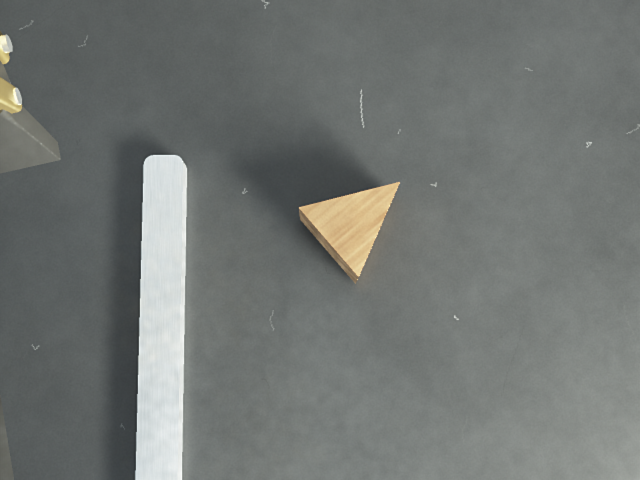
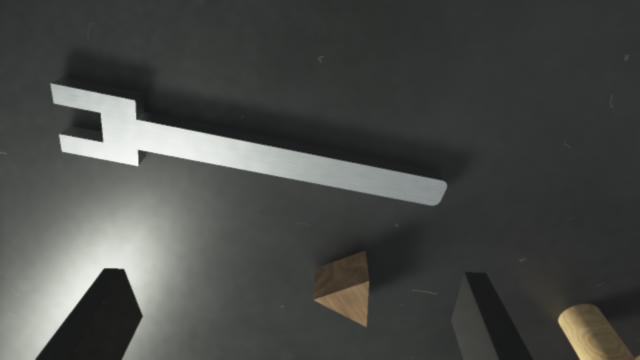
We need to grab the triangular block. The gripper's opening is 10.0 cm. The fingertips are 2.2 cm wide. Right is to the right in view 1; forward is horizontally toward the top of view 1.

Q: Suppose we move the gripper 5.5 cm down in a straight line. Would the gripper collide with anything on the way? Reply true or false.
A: false
